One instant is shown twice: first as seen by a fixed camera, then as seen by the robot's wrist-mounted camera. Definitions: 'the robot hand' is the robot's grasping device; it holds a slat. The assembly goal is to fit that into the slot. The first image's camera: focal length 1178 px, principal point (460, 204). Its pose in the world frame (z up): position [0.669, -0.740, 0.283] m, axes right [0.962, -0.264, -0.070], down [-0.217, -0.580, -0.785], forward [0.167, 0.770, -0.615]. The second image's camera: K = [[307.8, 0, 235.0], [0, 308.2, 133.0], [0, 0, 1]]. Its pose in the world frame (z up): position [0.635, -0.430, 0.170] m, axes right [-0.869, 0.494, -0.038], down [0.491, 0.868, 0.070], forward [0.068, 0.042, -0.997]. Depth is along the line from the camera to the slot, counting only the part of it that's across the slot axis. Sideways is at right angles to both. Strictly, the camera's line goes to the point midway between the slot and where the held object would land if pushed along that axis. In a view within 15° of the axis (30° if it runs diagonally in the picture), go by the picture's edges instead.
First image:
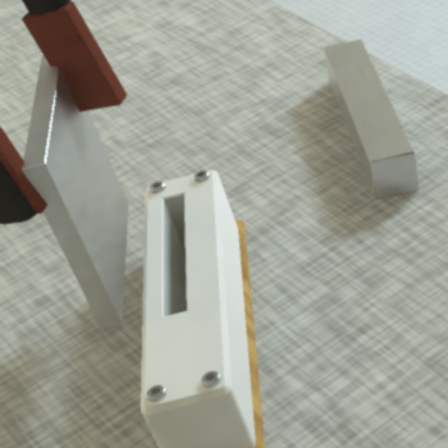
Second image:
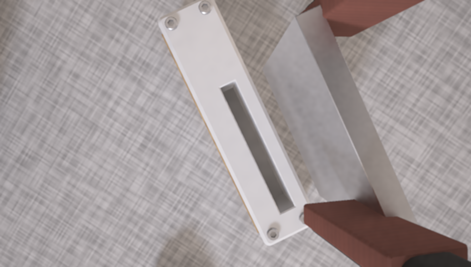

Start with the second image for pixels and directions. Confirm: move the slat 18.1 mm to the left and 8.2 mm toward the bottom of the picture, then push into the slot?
Yes. It's already straight, so go ahead.
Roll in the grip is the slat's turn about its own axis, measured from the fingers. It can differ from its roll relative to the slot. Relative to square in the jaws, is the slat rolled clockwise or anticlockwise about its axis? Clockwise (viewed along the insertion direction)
anticlockwise
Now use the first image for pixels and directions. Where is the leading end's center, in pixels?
(116, 262)
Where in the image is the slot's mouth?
(174, 250)
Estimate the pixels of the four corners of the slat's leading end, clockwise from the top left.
(110, 208), (129, 204), (122, 324), (101, 329)
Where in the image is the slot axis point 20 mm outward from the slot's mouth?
(155, 205)
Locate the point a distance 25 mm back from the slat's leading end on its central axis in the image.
(90, 207)
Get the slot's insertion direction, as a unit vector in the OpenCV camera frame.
[0.16, 0.77, 0.62]
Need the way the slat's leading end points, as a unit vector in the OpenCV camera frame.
[0.15, 0.76, 0.64]
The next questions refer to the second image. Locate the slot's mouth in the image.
(257, 147)
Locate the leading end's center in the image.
(297, 129)
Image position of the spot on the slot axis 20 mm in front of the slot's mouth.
(263, 151)
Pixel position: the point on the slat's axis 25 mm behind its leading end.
(313, 130)
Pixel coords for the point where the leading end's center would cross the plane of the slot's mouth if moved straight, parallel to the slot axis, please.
(297, 129)
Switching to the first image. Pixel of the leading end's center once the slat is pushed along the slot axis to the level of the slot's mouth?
(116, 264)
